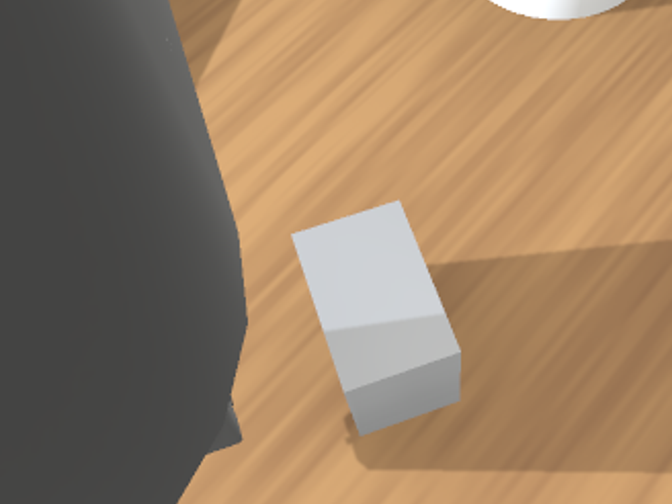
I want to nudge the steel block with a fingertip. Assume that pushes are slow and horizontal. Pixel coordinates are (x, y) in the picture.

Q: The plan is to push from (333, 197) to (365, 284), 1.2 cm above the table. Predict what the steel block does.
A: It slides along with almost no turn.
